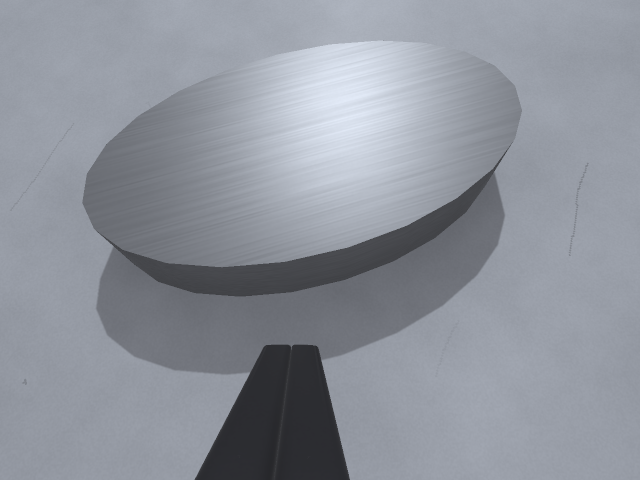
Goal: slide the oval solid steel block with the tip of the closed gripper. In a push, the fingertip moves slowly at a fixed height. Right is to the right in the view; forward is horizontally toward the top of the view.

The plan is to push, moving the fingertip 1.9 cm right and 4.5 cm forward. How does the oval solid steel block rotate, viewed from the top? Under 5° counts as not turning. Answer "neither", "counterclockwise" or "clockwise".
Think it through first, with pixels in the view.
The push goes from [291, 349] to [355, 201].
In the view, it goes mostly up.
The center of mass is at [311, 166]. Projected to the push's height, it's at [310, 149].
The push's line passes right of the center of mass.
Pushing up, right of the center of mass, turns it counterclockwise.
Answer: counterclockwise
